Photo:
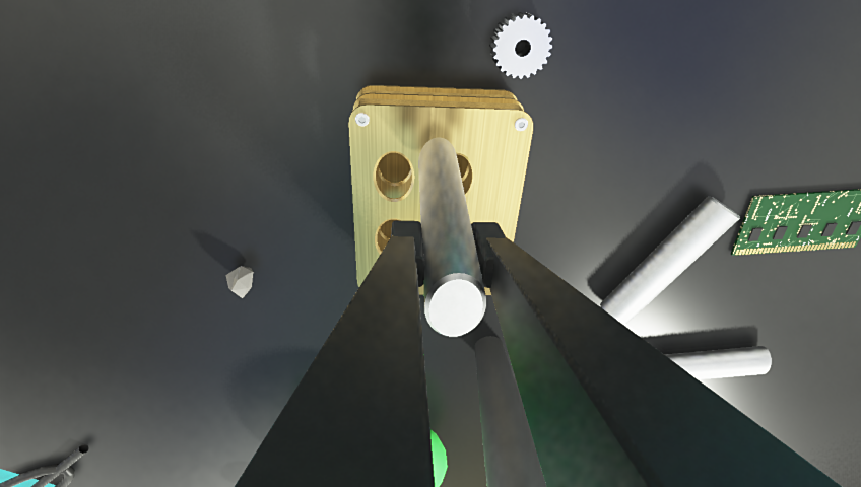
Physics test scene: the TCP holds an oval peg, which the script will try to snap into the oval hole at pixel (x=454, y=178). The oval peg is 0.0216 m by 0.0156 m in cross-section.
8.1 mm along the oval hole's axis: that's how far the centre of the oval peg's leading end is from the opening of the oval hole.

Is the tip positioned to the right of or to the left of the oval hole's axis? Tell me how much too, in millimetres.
5.8 mm left

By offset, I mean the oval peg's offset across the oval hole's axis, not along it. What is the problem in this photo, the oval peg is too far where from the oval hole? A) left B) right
A

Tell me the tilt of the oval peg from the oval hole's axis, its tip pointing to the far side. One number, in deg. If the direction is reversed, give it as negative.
-2

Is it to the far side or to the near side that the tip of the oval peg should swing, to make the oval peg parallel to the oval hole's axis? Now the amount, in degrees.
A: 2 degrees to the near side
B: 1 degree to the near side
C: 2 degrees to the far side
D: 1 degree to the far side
C

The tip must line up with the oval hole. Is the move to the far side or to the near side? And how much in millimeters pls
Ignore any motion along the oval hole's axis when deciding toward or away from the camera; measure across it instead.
12.7 mm to the far side

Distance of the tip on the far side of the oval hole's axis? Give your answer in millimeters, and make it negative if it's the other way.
-12.7

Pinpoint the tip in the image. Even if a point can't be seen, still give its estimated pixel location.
(437, 161)

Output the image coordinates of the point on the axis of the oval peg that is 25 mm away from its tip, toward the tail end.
(441, 191)

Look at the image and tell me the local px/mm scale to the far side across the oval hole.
2.1

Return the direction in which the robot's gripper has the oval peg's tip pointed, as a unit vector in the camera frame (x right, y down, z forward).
[-0.04, -0.58, 0.82]

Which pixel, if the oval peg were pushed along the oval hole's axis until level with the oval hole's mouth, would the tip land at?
(436, 154)

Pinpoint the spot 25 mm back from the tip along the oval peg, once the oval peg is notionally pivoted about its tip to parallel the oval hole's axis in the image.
(441, 189)

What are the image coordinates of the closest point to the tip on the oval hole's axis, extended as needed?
(456, 187)
